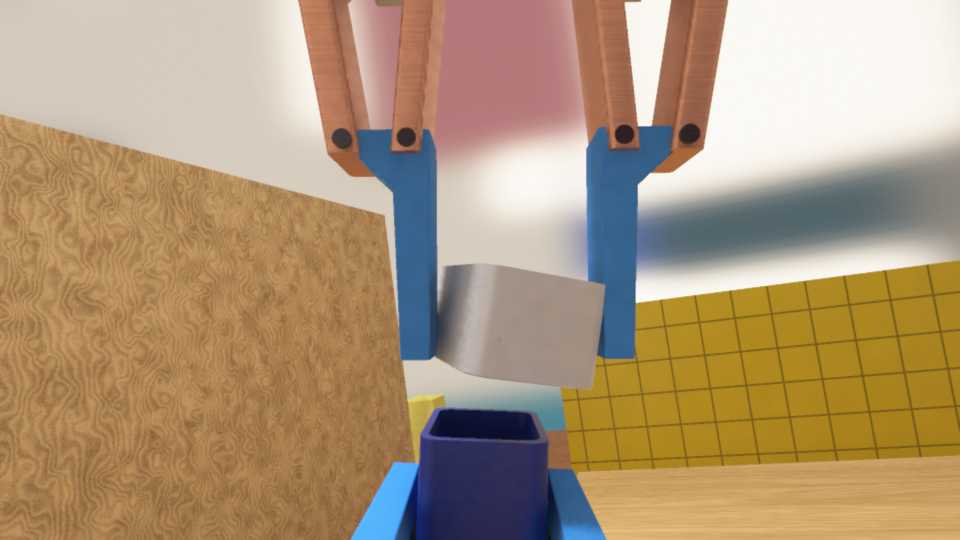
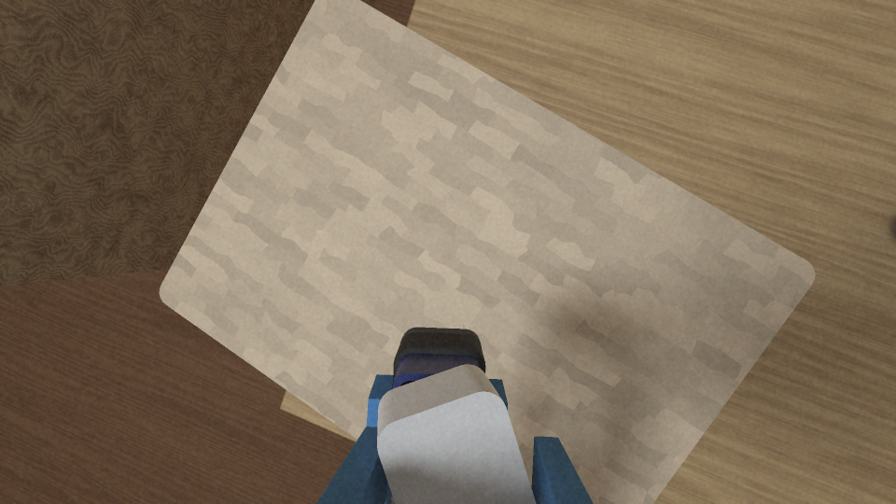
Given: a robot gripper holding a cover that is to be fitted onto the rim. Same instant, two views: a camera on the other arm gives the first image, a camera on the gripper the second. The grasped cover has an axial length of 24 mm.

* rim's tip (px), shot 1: (484, 422)
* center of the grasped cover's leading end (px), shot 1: (502, 369)
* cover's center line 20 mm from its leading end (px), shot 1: (514, 291)
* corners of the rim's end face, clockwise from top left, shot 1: (435, 407), (535, 410), (551, 444), (417, 439)
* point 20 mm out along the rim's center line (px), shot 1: (487, 341)
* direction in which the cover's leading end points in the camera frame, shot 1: [-0.15, 0.99, -0.07]
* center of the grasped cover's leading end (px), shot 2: (450, 447)
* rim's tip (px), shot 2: (436, 437)
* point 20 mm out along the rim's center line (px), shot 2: (434, 467)
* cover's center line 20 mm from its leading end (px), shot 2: (460, 481)
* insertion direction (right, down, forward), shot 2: [0.00, -0.05, 1.00]
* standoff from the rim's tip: 13.0 mm
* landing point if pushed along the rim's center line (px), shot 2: (449, 429)
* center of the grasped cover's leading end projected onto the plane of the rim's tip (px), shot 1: (501, 421)
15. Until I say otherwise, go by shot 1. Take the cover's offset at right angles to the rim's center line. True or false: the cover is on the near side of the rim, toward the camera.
False
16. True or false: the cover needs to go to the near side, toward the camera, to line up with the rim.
True
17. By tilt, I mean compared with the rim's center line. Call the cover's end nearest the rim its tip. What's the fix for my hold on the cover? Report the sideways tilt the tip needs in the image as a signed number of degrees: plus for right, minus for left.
7°
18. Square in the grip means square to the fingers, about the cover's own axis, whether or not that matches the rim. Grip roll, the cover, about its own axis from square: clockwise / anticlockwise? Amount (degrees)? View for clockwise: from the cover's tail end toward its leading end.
anticlockwise, 20°
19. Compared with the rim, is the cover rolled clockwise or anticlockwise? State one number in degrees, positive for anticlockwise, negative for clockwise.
20
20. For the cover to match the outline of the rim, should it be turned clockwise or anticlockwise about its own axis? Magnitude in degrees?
clockwise, 20°
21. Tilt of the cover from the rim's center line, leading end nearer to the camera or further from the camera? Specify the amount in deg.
0°
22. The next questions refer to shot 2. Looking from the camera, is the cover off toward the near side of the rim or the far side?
Near side
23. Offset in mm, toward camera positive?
2.6 mm
